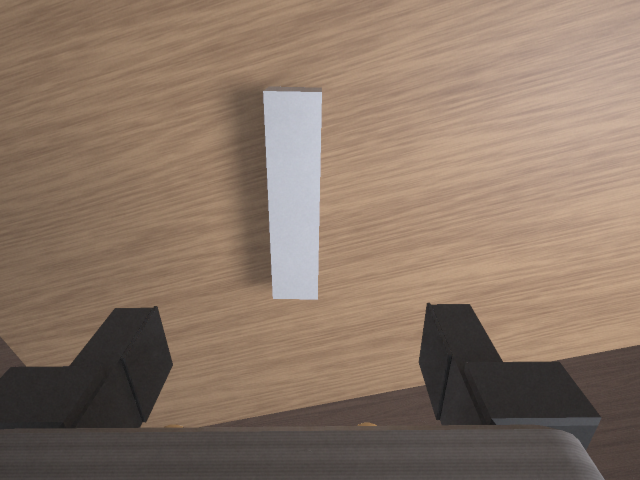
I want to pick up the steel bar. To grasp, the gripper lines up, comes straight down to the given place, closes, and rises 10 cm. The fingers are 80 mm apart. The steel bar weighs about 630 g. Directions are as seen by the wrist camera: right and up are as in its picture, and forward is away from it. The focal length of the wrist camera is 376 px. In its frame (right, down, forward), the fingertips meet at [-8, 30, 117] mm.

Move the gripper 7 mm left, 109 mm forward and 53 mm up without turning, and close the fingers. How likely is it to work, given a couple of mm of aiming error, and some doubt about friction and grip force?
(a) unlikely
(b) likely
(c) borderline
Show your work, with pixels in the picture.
Open fingertips: [227, 203] and [360, 201]
Their height above the table: 7 mm
Way in: clear.
The fingers overlap it by 16 mm from their tips.
Width at the pads: 28 mm
Once gripped, the pads press on it head-on.
Weight: about 630 g
Center of mass: [295, 201], 2 mm horizontally from the middle of where it's gripped
The pads can hold that.
Answer: b

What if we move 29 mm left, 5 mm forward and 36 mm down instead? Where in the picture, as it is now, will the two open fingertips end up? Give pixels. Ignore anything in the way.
[82, 443] and [327, 441]

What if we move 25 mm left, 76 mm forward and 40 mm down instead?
[177, 376] and [332, 375]

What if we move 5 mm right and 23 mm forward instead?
[205, 320] and [420, 318]

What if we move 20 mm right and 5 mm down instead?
[230, 350] and [487, 348]
